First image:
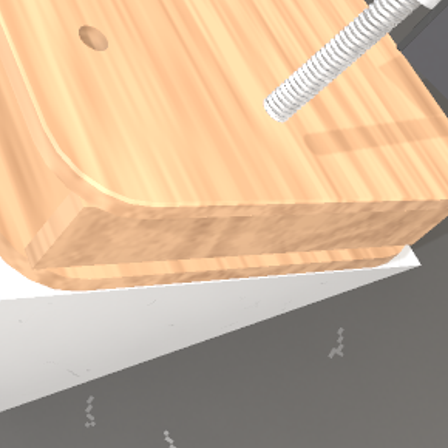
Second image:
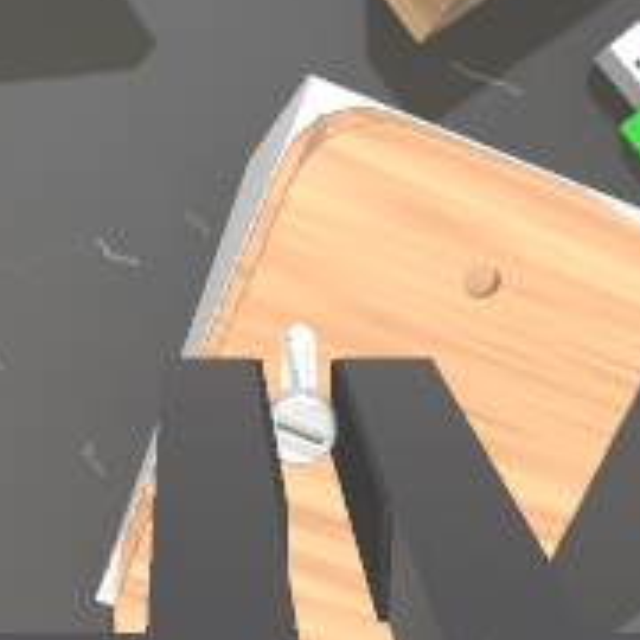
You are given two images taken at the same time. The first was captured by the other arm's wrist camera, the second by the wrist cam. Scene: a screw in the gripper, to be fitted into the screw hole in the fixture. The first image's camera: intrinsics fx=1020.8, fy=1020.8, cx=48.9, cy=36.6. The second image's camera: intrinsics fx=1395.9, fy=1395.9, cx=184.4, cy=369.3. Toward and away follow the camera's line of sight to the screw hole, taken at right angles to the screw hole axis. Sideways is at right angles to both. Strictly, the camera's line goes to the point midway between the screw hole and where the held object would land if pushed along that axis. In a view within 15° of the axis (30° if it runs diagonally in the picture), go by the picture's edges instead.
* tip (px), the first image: x=274, y=110
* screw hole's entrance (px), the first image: x=93, y=38
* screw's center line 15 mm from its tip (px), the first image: x=358, y=37
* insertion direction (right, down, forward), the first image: [-0.45, 0.66, 0.59]
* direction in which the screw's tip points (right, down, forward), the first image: [-0.54, 0.62, 0.56]
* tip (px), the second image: x=298, y=339
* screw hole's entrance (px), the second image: x=482, y=281
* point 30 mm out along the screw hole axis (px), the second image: x=539, y=347
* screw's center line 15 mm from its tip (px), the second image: x=299, y=386
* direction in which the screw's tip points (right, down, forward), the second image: [0.07, -0.36, 0.93]
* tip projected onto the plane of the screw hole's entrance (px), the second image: x=292, y=316
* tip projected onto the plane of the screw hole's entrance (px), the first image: x=227, y=160

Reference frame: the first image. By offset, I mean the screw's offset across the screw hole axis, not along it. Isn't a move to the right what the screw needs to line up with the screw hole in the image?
No

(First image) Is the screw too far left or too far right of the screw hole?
right

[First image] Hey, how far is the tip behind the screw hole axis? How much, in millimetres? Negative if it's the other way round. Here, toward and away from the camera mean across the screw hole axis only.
-2.3

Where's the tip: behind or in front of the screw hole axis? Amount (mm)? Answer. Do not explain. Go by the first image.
2.3 mm in front

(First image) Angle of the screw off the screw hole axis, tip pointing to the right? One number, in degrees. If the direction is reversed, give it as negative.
-5

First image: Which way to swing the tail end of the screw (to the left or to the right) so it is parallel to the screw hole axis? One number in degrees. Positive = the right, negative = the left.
-5

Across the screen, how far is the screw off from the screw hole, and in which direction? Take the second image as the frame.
23.1 mm to the left

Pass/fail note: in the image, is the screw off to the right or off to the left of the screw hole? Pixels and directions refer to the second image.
Off to the left

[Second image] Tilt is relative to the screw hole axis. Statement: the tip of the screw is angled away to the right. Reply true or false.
true
